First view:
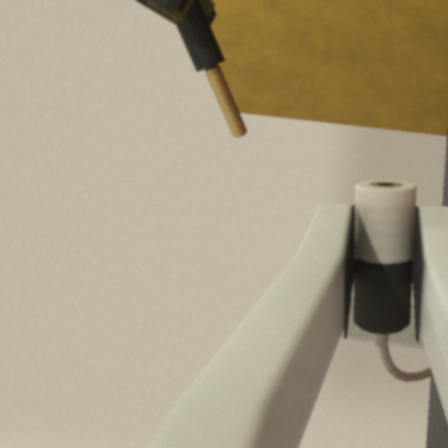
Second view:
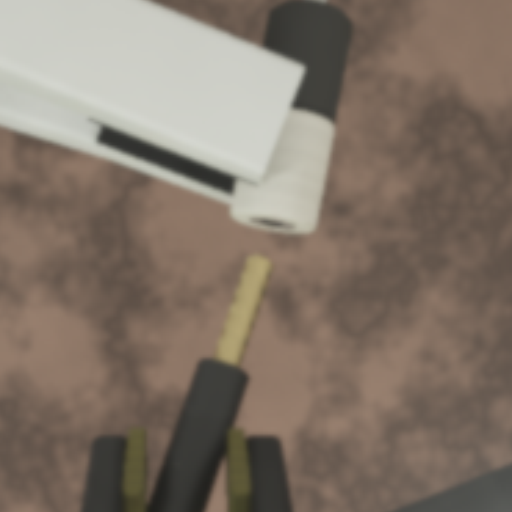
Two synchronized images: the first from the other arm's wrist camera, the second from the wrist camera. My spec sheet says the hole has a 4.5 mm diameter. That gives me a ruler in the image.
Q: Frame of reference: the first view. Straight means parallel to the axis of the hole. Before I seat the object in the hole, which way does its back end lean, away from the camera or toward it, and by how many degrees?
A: Toward the camera, by 7 degrees.
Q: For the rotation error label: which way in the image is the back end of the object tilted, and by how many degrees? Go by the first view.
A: Left, 21°
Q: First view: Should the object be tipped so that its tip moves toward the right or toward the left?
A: Its tip should move toward the left.
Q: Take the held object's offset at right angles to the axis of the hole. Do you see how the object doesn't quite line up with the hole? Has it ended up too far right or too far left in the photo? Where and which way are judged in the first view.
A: It's ended up too far left.
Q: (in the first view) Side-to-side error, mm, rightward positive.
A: -37.1 mm
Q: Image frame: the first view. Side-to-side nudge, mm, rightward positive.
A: 37.1 mm
